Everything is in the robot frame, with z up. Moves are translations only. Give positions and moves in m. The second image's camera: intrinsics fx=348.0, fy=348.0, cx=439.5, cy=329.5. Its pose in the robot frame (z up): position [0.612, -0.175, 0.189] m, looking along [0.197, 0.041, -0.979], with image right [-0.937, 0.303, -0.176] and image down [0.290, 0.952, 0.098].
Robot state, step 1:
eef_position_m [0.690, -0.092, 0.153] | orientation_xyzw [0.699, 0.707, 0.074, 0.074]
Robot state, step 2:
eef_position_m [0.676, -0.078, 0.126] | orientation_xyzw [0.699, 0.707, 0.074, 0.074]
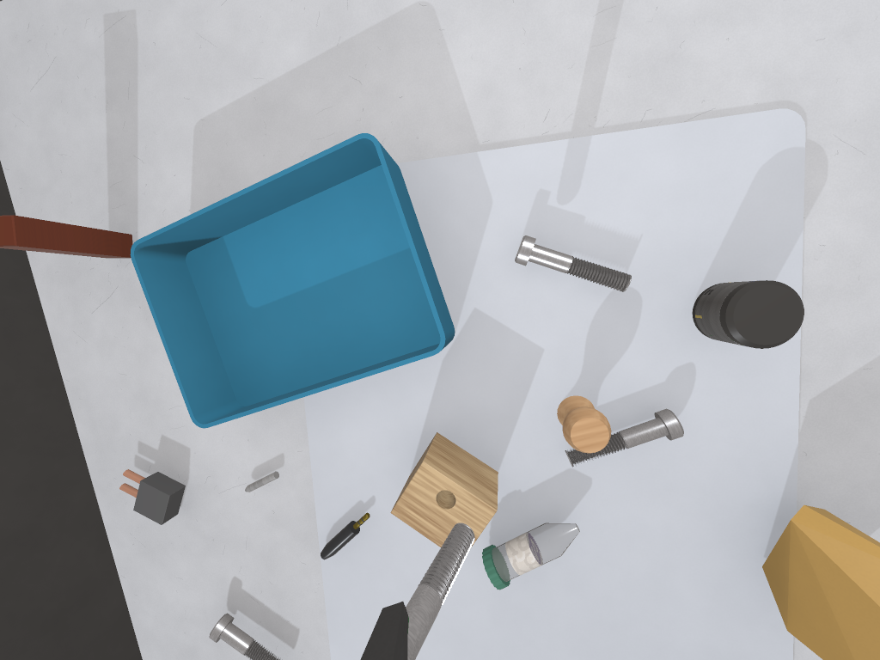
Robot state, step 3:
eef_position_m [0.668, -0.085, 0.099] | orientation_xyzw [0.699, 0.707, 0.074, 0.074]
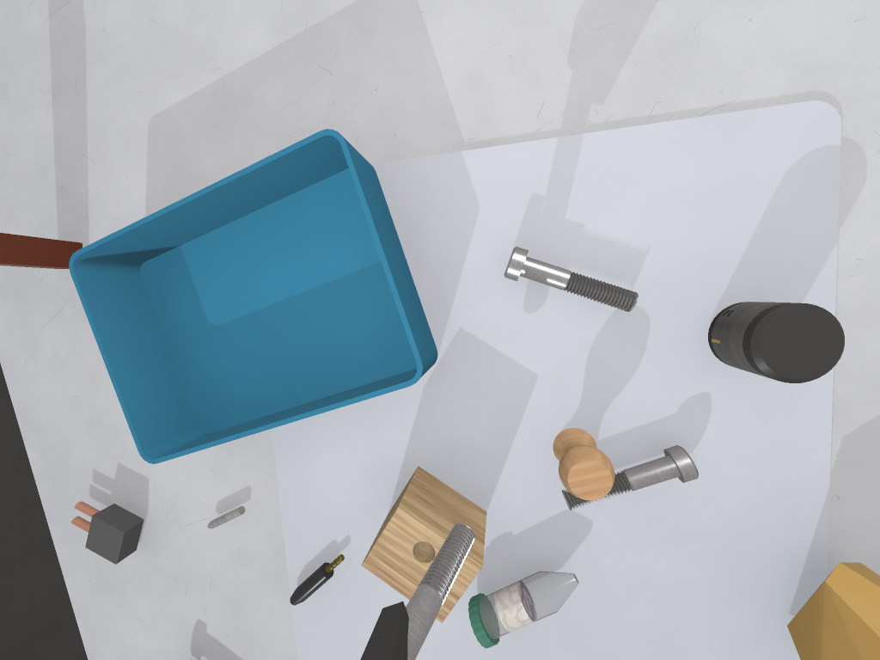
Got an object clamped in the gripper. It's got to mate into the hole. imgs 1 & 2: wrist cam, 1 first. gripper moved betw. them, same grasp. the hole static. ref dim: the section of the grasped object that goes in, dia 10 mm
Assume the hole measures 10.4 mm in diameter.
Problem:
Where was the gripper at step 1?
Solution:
[0.690, -0.092, 0.153]
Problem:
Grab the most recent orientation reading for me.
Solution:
[0.699, 0.707, 0.074, 0.074]
